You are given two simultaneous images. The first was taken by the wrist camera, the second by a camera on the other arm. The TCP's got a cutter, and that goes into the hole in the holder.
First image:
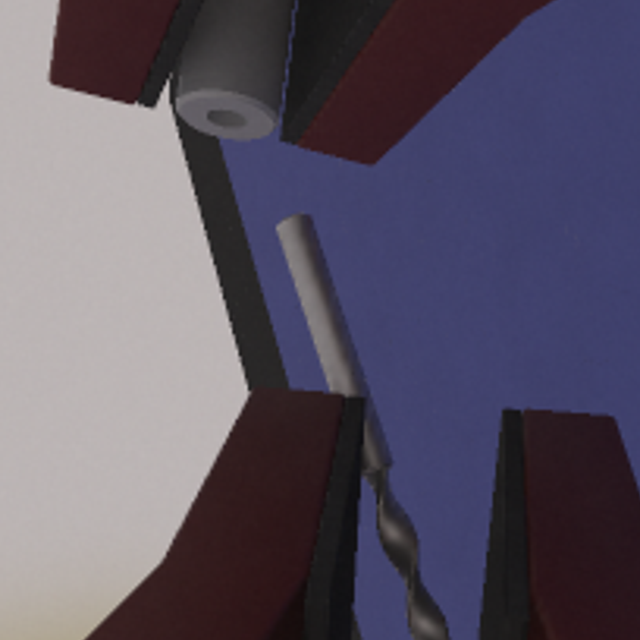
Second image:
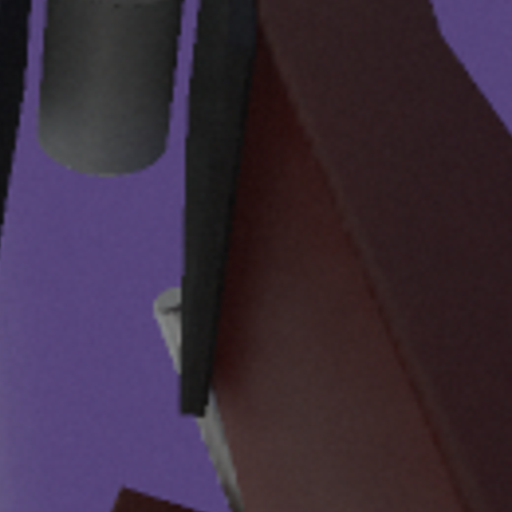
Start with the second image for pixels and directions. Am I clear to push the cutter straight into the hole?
No. Swing the cutter's tail end 24° left and 6° farther from the camera, pivoting on its leading end. Move the cutter 5.9 mm left and 4.3 mm farther from the camera. Then guide it straight in.
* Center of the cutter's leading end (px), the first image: [293, 220]
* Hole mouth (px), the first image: [226, 119]
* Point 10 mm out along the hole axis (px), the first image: [211, 231]
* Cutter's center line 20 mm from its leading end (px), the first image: [368, 448]
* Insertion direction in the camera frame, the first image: [0.11, -0.98, 0.15]
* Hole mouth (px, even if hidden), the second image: [101, 141]
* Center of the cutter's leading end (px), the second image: [172, 297]
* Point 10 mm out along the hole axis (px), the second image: [90, 259]
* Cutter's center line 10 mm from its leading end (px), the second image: [217, 415]
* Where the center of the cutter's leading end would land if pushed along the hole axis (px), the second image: [186, 188]
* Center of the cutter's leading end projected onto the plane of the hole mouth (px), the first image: [306, 116]
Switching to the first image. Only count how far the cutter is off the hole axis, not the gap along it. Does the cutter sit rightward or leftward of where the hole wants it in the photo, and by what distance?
Rightward, 6.5 mm
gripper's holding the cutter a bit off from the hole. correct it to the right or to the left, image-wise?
to the left
